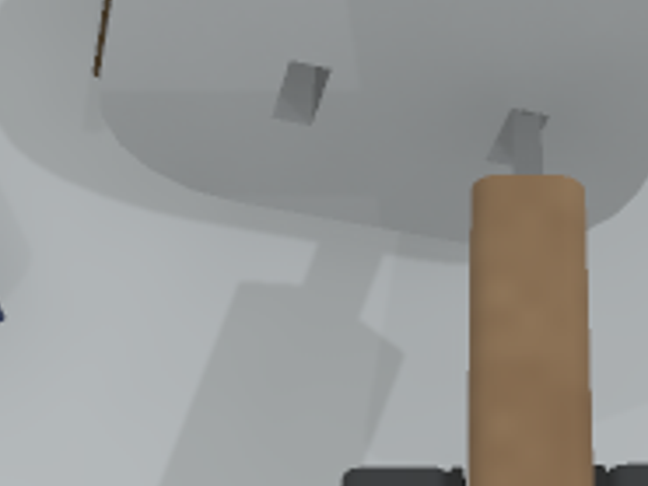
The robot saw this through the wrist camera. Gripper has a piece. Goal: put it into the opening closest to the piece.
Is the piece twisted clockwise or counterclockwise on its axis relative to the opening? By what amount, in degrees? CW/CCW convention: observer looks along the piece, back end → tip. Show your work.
Across its tip, its midline runs from (514, 135) to (538, 135)
Matched to the opening, that would run from (515, 132) to (537, 137)
So it's rolled about 18° counterclockwise
Answer: Counterclockwise, 18°

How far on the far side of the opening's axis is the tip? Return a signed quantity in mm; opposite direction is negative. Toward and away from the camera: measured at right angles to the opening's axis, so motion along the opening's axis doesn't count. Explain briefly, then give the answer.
Tip at (526, 135), opening at (516, 138)
Gap along the axis ≈ 1.6 mm
Pushed straight in, it lands at (526, 118)
Its miss has a component of 20.1 px closer to the camera
Scale that way ≈ 7.97 px/mm
Offset = 20.1 / 7.97 = 2.5 mm
Answer: -2.5

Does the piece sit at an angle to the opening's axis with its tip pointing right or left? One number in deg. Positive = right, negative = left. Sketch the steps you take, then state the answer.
Tip at (526, 135)
20 mm back along its center line: (528, 360)
If it were straight, that would be at (528, 360)
The difference has a component of 0.0 px left
At about 14.19 px/mm, that's 0.0 / 14.19 = 0.0 mm
Its back end leans asin(0.0 / 20) = 0° that way
Answer: 0

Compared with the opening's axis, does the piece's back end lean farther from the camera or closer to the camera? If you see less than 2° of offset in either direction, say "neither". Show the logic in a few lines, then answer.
If it were straight, the piece would be seen about 52° from end-on
It's seen about 52° from end-on
Its back end leans 52 - 52 = 0°
Answer: neither

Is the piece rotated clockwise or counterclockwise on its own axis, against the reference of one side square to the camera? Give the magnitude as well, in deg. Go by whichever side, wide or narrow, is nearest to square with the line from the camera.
Clockwise, 1°

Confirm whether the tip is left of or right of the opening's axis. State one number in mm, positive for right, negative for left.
0.8

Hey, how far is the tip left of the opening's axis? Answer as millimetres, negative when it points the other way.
-0.8
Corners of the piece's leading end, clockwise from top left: (514, 113), (538, 114), (538, 155), (514, 155)
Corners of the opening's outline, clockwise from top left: (511, 107), (549, 115), (521, 168), (485, 160)
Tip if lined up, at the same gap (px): (516, 155)
